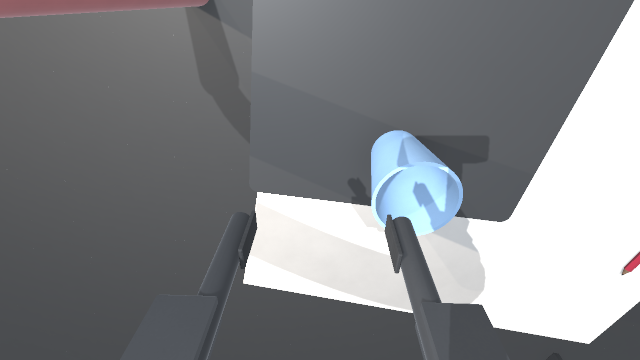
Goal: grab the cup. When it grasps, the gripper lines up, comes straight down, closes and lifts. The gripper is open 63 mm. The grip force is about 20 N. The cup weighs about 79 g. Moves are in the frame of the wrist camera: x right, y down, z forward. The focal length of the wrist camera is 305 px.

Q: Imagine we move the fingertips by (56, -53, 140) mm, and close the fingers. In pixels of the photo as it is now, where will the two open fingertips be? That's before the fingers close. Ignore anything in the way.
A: (346, 144) and (413, 145)

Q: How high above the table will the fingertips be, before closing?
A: 71 mm

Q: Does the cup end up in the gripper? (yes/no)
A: no

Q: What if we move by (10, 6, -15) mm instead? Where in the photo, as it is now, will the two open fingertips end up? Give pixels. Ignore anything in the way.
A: (271, 237) and (415, 242)

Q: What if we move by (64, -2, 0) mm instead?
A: (386, 214) and (516, 218)

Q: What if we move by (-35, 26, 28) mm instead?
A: (206, 257) and (314, 260)

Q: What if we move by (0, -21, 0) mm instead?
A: (256, 175) and (385, 179)

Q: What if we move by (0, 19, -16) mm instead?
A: (248, 267) and (393, 271)

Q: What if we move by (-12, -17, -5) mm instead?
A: (228, 185) and (361, 189)

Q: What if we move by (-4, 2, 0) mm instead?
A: (248, 223) and (377, 226)
